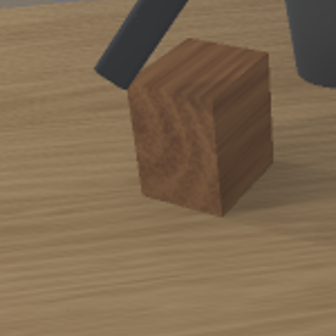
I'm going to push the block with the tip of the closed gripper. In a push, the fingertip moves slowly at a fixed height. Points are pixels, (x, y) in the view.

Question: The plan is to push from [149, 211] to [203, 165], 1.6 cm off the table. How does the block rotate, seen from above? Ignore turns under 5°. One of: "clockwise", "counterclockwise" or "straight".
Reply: counterclockwise
